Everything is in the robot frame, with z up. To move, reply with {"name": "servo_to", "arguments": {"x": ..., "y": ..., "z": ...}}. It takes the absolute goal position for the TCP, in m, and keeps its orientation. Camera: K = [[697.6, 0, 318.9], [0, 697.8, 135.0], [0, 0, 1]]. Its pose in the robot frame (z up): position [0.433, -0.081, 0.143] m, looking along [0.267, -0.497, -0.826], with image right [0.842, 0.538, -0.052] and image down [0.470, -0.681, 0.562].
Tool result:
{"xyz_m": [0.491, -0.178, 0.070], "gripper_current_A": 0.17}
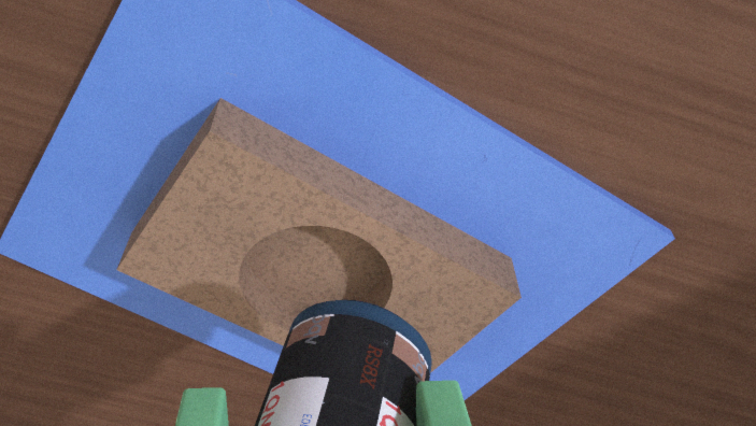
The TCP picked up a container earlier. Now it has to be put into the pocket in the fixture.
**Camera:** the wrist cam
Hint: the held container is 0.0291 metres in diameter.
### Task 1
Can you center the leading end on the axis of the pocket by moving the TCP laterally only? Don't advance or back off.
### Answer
{"name": "servo_to", "arguments": {"x": 0.490, "y": -0.198, "z": 0.070}}

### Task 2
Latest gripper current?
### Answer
0.17 A

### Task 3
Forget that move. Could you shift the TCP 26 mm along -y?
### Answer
{"name": "servo_to", "arguments": {"x": 0.491, "y": -0.204, "z": 0.070}}
